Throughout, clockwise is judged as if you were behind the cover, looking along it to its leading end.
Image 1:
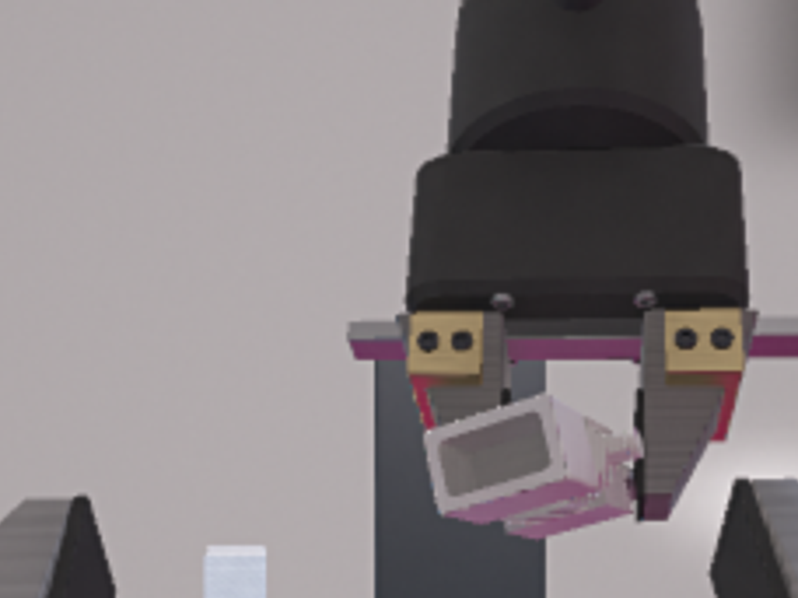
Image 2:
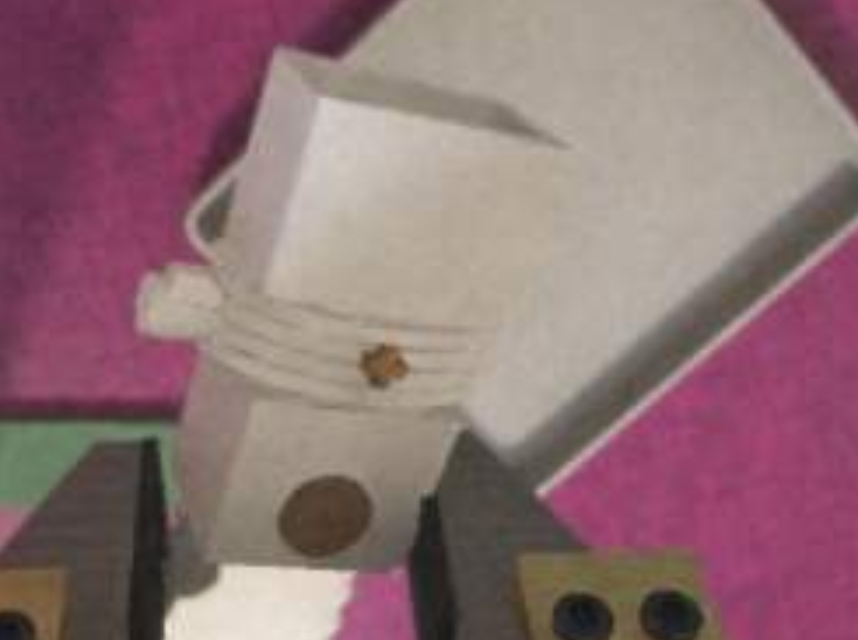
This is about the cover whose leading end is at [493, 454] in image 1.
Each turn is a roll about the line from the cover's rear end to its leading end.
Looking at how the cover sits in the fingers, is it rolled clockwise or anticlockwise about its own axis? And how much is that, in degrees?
Clockwise, 14°
